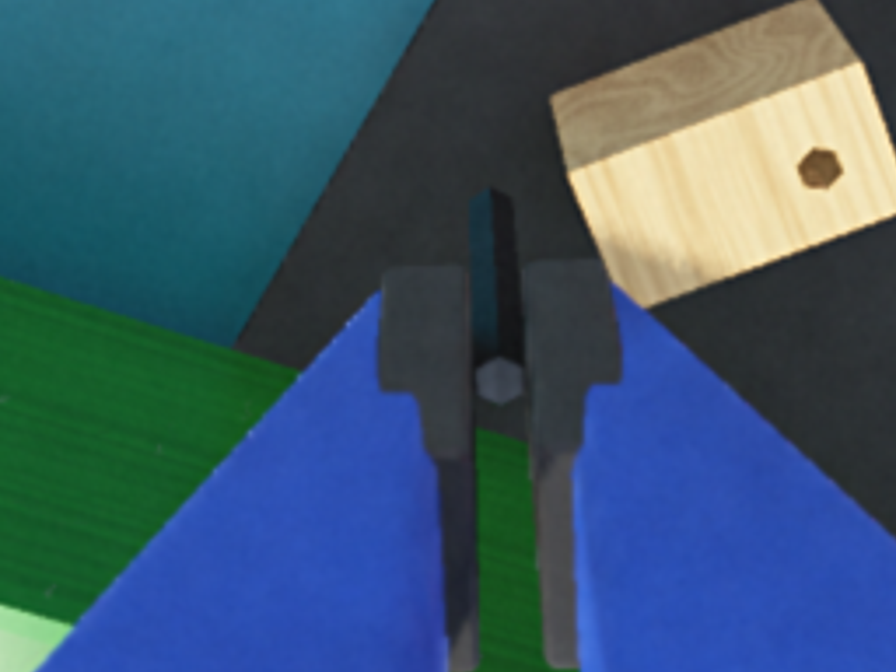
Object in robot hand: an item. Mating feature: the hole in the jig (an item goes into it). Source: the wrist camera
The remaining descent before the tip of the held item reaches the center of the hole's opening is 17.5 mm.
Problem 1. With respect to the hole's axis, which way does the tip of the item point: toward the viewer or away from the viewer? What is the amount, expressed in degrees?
2° away
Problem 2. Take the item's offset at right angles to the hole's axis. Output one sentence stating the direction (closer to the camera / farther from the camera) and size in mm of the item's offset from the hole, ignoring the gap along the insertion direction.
The item is 16.0 mm closer to the camera.
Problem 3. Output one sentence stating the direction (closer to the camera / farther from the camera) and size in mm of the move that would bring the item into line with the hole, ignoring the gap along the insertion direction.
Move it 16.0 mm farther from the camera.
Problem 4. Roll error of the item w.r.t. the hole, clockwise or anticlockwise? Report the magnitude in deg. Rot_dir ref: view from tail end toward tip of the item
19° clockwise
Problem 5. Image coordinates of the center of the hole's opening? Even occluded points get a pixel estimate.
(820, 169)
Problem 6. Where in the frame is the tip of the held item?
(491, 209)
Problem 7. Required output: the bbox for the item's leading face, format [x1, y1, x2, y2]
[468, 187, 513, 231]
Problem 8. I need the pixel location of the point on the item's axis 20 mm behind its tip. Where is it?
(496, 304)
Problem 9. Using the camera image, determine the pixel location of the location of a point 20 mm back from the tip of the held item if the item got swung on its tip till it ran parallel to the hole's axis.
(504, 310)
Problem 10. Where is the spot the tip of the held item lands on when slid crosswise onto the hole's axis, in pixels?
(861, 242)
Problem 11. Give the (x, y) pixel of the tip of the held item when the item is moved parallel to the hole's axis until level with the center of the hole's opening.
(481, 137)
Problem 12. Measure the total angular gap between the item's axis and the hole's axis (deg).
3
